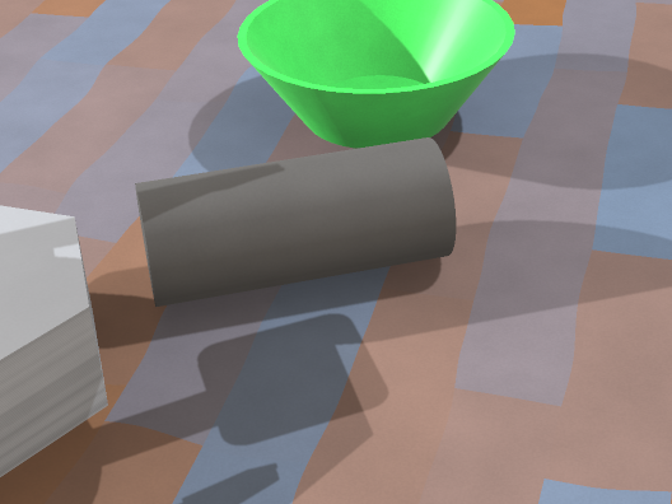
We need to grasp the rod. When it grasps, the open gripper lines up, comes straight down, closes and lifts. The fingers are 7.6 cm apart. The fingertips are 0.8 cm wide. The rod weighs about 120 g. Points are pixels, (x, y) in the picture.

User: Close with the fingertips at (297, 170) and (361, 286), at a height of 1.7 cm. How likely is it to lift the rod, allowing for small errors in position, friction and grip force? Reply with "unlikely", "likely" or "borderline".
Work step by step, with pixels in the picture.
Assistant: Way in: clear.
The fingers overlap it by 2.4 cm from their tips.
Width at the pads: 4.1 cm
Once gripped, the pads press on it head-on.
Weight: about 120 g
Center of mass: (294, 220), 1.1 cm horizontally from the middle of where it's gripped
The pads can hold that.
Answer: likely
